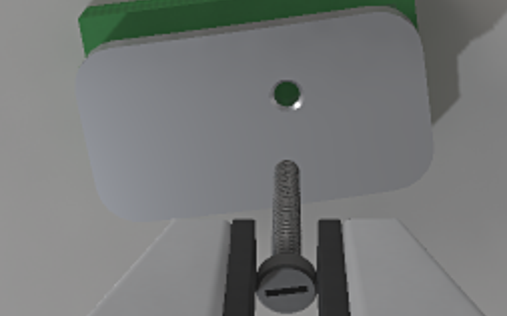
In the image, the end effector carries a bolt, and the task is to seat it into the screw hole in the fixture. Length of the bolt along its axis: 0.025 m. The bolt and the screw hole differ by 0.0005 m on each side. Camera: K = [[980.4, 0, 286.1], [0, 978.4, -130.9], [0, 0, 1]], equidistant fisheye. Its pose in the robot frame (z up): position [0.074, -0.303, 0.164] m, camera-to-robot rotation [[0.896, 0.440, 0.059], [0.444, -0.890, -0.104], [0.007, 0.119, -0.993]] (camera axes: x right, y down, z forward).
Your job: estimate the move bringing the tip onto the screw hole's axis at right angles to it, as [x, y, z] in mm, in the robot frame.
[2.1, -3.5, 0.0]

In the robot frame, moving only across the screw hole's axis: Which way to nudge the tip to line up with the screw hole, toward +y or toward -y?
-y

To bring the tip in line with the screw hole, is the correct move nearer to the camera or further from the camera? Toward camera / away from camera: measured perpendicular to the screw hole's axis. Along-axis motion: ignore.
further

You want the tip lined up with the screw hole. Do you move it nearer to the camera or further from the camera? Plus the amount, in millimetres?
4.1 mm further

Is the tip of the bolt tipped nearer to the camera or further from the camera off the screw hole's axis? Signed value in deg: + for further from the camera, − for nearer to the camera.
-3
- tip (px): (286, 170)
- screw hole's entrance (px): (286, 95)
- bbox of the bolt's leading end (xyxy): [274, 159, 299, 181]
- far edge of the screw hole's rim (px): (287, 107)
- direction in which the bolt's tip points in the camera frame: [0.00, -0.17, 0.99]
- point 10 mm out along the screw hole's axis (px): (287, 119)
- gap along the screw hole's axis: 36.5 mm
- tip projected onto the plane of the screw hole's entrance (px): (284, 70)
